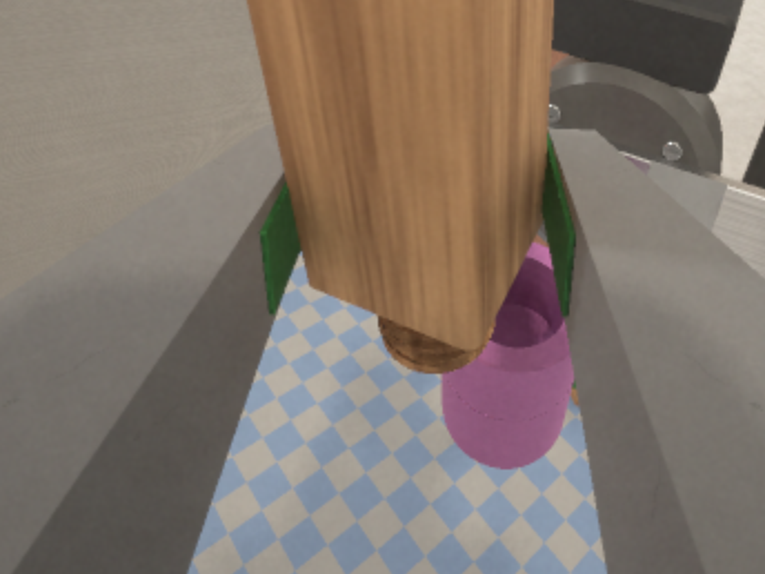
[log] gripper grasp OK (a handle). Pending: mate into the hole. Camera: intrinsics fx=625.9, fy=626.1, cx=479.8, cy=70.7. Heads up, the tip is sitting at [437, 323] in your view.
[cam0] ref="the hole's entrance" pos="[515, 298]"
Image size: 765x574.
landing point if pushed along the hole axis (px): [438, 368]
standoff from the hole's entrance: 1.22 cm
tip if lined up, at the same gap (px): [520, 252]
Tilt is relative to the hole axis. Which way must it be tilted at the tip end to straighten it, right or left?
left
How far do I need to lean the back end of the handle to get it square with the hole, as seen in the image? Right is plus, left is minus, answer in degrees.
3°
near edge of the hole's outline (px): [515, 347]
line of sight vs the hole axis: 33 degrees
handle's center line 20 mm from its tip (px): [429, 217]
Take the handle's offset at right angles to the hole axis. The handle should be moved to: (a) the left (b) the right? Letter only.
b
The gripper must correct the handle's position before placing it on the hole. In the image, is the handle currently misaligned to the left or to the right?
To the left
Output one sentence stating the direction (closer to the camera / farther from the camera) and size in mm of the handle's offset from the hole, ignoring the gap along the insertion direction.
The handle is 12.5 mm closer to the camera.
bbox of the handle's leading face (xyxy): [384, 279, 490, 372]
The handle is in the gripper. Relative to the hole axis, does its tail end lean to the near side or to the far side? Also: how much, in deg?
5 degrees to the far side
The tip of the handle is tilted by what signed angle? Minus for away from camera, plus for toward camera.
+5°
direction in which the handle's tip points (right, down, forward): [0.01, 0.85, 0.53]
